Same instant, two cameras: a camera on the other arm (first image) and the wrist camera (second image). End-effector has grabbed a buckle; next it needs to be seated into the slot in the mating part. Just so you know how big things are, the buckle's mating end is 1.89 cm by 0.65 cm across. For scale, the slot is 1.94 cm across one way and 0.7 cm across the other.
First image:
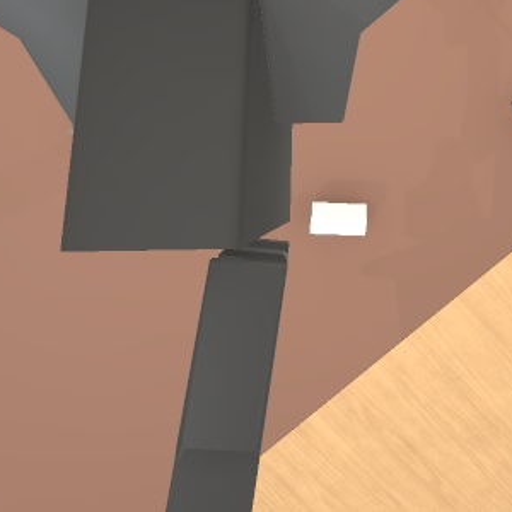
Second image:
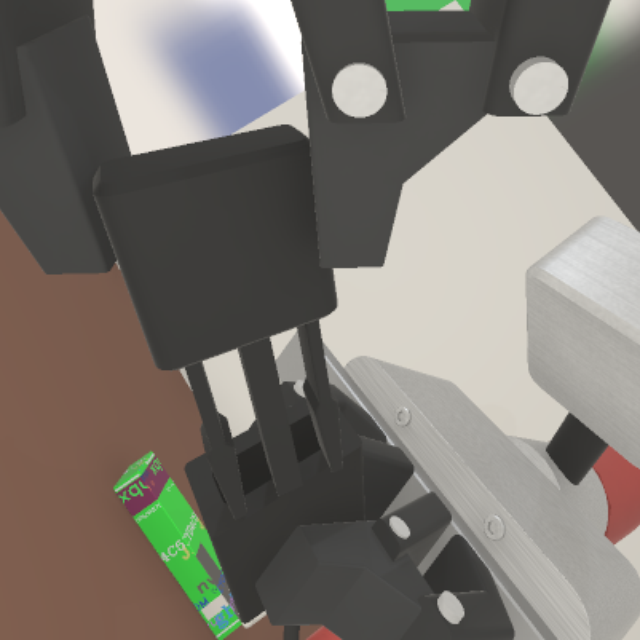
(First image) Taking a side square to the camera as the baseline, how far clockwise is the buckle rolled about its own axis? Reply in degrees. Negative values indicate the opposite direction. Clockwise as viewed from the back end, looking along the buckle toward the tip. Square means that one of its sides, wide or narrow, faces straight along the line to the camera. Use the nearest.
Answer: -3
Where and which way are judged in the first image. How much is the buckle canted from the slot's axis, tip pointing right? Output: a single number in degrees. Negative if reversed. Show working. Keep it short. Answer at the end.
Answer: Tip at (255, 249)
20 mm back along its center line: (218, 482)
If it were straight, that would be at (247, 483)
The difference has a component of 29.1 px left
At about 11.65 px/mm, that's 29.1 / 11.65 = 2.5 mm
Its back end leans asin(2.5 / 20) = 7° that way, so its tip points right
Final answer: 7
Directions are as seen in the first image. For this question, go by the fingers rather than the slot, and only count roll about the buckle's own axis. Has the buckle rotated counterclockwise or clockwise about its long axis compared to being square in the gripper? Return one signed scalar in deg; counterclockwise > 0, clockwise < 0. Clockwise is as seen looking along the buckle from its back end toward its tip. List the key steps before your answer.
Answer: Across its tip, its midline runs from (222, 246) to (288, 252)
Square in the fingers, that would run from (223, 248) to (286, 250)
So it's rolled about 25° counterclockwise
Final answer: 25
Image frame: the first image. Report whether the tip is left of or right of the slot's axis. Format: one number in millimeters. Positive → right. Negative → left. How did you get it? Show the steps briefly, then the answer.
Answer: Tip at (255, 249), slot at (201, 232)
Gap along the axis ≈ 1.7 mm
Pushed straight in, it lands at (256, 231)
Its miss has a component of 55.3 px right
Scale that way ≈ 10.58 px/mm
Offset = 55.3 / 10.58 = 5.2 mm
Final answer: 5.2
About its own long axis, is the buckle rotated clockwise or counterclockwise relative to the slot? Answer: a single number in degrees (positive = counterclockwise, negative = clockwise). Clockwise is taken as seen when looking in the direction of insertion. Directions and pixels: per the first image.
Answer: -8
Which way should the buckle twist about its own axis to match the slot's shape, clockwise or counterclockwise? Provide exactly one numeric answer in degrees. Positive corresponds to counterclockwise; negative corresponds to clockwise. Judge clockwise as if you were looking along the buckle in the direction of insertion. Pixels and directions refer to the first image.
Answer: 8
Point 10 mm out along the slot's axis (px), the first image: (194, 344)
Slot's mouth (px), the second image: (275, 454)
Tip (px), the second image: (285, 476)
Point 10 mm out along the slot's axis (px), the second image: (267, 416)
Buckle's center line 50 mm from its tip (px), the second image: (212, 178)
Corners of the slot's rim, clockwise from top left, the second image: (209, 470), (317, 409), (337, 439), (225, 507)
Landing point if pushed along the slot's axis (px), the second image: (286, 482)
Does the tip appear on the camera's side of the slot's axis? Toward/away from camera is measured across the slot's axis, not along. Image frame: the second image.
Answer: Yes
